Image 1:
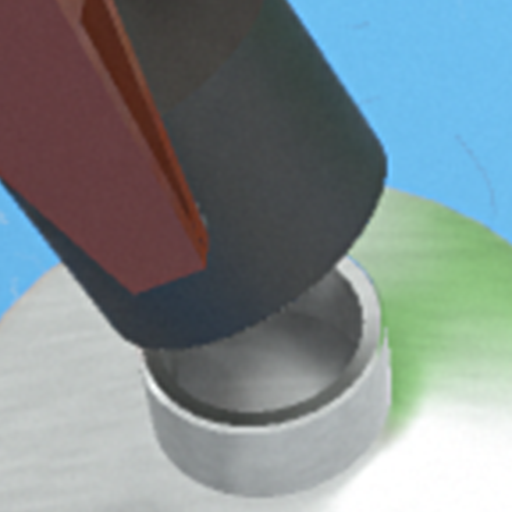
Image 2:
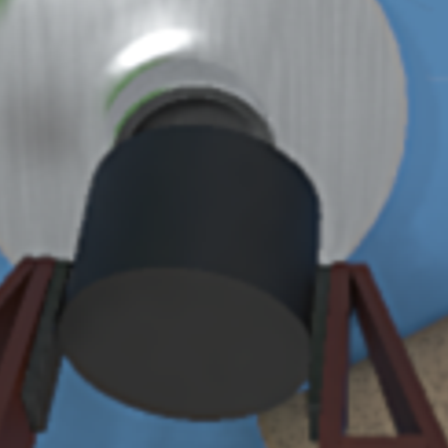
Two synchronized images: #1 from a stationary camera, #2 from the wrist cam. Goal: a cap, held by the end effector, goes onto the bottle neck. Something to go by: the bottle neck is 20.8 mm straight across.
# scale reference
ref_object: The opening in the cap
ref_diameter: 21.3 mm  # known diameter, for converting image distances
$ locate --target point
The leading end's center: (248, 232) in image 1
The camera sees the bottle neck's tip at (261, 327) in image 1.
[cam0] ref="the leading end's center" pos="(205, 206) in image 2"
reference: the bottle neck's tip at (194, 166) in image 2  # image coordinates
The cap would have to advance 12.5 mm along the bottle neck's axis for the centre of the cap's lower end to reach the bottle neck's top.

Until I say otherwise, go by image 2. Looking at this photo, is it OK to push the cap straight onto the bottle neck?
Not yet. Swing the cap's back end 17 degrees to the right and 22 degrees toward the viewer, pivoting on its leading end. Then slide it straight on.
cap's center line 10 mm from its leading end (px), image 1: (184, 143)
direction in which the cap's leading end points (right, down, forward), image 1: [0.42, 0.77, 0.48]
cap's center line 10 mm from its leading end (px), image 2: (195, 276)
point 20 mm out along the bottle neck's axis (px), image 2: (212, 233)
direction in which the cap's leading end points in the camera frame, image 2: [0.00, -0.63, 0.78]
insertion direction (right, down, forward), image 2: [-0.24, -0.24, 0.94]
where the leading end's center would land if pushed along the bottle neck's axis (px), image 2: (194, 166)
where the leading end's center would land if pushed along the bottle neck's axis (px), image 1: (262, 327)
